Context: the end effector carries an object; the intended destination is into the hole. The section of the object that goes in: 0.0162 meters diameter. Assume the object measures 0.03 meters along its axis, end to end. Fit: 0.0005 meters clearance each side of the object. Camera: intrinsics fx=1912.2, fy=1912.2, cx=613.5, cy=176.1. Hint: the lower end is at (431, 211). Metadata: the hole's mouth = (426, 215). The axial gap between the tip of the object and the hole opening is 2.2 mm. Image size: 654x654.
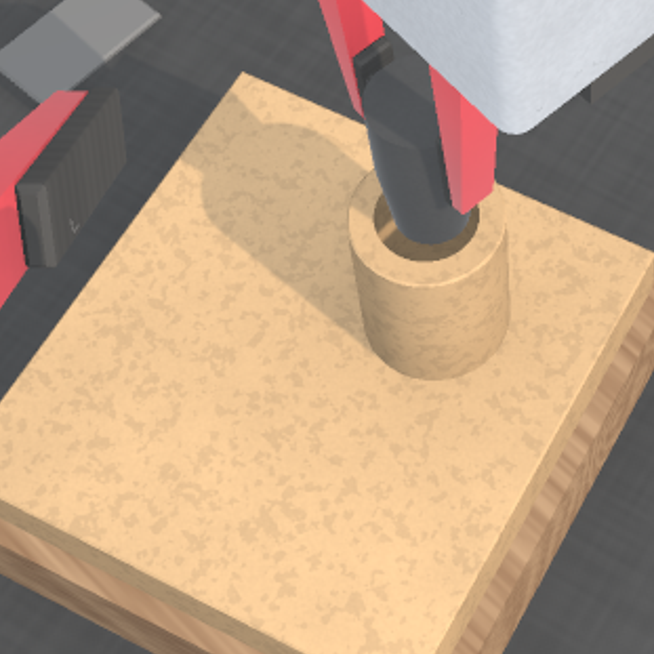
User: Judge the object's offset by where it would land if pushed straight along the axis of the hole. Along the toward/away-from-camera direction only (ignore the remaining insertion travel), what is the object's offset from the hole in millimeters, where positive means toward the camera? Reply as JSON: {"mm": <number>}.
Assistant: {"mm": 0.7}
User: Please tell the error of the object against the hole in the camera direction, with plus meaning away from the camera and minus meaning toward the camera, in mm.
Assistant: -0.7 mm
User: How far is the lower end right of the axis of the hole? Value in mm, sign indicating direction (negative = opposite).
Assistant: 0.9
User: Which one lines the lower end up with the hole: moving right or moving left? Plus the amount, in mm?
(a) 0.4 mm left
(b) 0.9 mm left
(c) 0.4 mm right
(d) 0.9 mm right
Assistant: b
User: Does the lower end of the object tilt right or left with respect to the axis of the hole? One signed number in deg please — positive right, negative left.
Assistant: 0.1
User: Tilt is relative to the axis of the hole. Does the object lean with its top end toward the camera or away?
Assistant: away
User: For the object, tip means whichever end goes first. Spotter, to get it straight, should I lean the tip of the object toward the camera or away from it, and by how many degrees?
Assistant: Away from the camera, 1.8°
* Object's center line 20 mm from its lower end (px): (424, 140)
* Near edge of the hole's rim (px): (431, 261)
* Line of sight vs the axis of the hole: 30.9°
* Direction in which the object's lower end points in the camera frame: [-0.03, 0.55, 0.83]
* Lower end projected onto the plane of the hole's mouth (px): (432, 218)
